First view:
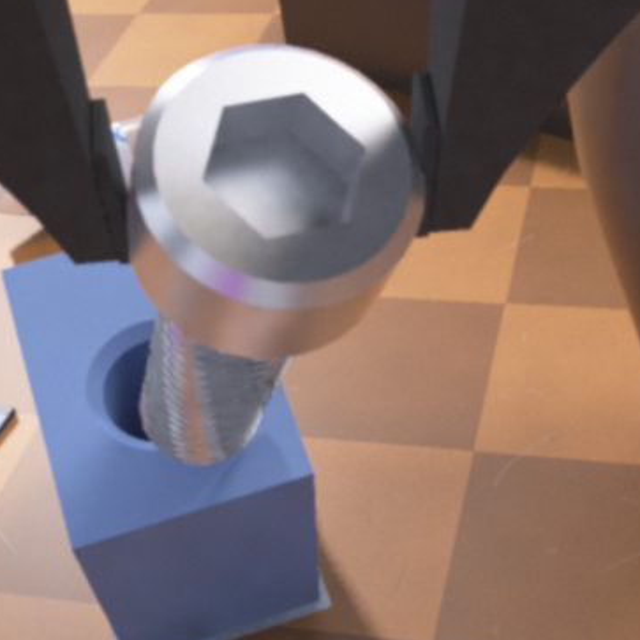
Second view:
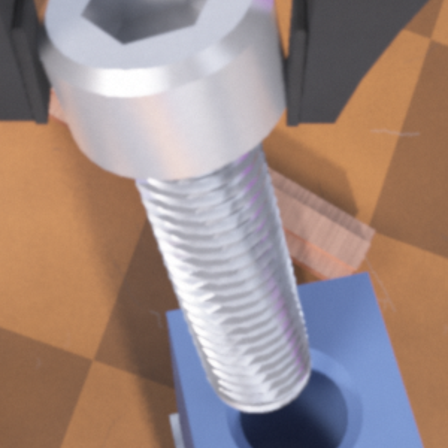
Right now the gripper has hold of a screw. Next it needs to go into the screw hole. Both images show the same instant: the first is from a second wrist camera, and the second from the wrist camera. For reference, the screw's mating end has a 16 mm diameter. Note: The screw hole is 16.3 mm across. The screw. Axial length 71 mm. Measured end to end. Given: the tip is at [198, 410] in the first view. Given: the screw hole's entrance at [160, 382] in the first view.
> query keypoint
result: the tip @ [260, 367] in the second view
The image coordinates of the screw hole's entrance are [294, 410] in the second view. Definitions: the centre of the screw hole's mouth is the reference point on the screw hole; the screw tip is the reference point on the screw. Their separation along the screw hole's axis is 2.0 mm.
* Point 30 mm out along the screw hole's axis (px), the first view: [129, 263]
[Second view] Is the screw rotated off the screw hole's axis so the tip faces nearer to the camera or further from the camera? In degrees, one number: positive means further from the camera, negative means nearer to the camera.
-9
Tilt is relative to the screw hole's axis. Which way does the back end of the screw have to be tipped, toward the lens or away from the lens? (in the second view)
Toward the lens
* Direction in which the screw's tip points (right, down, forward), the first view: [-0.21, 0.34, 0.92]
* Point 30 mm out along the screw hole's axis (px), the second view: [307, 331]
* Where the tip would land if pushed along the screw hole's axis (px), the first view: [200, 416]
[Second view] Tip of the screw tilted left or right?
Right
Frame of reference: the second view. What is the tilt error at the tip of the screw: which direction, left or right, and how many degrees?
Right, 12°
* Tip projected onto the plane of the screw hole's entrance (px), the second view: [259, 372]
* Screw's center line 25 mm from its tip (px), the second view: [230, 268]
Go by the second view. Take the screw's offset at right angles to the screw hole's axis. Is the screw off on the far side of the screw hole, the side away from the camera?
Yes
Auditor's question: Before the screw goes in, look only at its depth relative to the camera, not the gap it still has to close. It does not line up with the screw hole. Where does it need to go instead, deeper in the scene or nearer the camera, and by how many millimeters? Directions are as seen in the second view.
Nearer the camera, 5.1 mm
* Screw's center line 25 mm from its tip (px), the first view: [220, 348]
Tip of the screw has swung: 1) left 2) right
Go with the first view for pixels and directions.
1
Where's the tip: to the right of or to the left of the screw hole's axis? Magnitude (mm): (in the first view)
4.1 mm right
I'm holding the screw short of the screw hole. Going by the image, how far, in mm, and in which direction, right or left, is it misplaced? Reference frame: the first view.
4.1 mm, right
